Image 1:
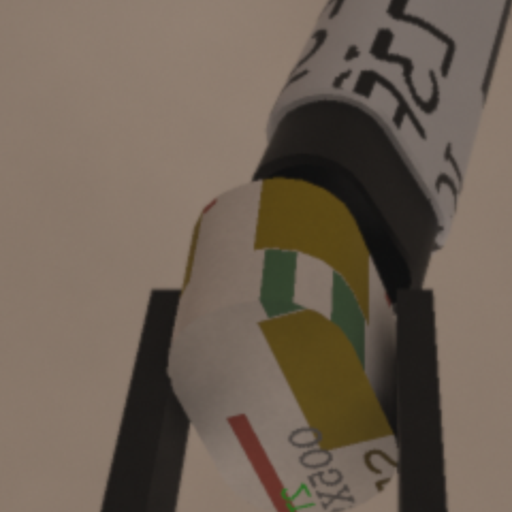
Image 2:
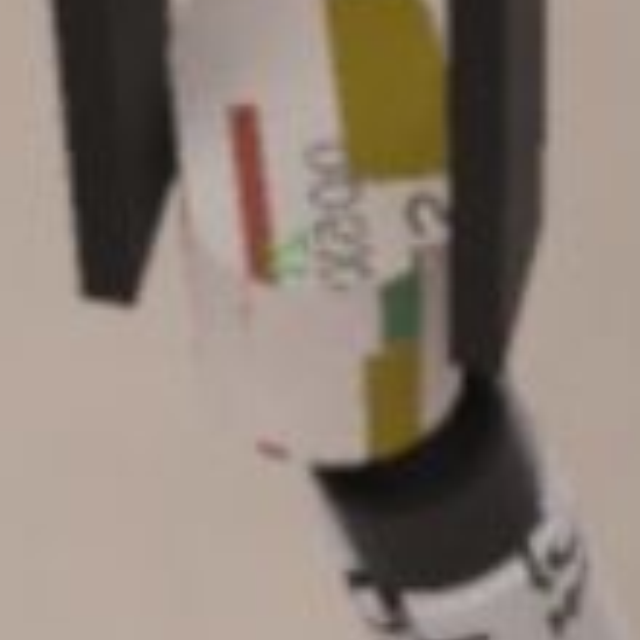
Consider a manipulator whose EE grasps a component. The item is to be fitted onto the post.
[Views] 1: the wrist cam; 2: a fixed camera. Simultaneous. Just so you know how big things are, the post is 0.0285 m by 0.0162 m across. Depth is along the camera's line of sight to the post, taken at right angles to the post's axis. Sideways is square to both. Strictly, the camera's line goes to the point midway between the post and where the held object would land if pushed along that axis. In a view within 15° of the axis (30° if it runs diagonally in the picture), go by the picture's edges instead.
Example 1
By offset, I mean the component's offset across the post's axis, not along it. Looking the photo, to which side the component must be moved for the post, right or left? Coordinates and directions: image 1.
Right
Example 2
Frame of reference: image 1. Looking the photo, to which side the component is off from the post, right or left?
Left
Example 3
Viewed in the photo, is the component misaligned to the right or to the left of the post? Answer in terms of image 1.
Left
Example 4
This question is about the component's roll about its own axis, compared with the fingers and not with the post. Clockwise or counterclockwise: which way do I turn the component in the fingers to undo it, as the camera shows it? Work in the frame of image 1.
clockwise
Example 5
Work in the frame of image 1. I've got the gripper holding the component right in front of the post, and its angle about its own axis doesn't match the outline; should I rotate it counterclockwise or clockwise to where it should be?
Rotate it 11° counterclockwise.
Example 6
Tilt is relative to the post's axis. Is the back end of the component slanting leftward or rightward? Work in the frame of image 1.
It slants rightward.
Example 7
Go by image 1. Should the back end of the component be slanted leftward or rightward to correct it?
It should be slanted leftward.
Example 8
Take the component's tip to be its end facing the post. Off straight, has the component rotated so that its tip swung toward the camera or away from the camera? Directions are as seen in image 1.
Away from the camera
